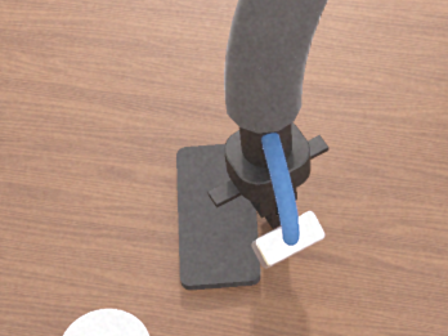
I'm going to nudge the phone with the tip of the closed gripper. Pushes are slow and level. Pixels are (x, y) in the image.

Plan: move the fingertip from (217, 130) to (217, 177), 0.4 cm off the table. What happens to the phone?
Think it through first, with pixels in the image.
In the image, it goes mostly down.
The center of mass is at (217, 214).
The push's line passes through the center of mass.
Pushing down, through the center of mass, slides it with almost no turn.
Answer: It slides along with almost no turn.
